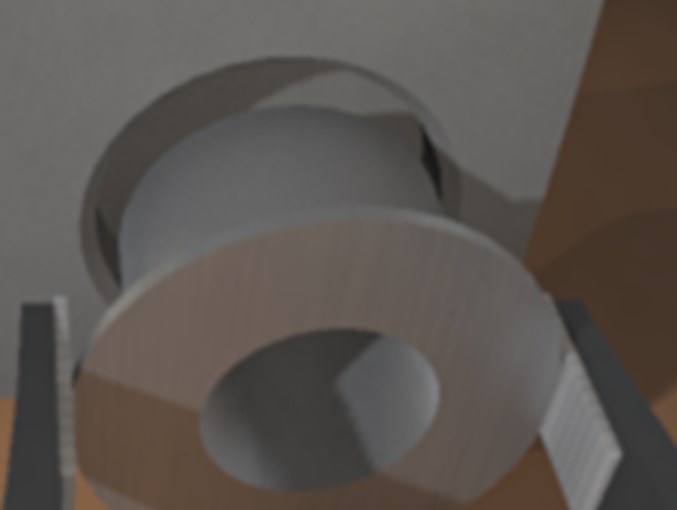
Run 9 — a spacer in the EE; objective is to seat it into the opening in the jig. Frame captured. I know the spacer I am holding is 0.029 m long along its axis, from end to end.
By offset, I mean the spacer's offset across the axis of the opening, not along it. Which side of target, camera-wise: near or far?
Far.
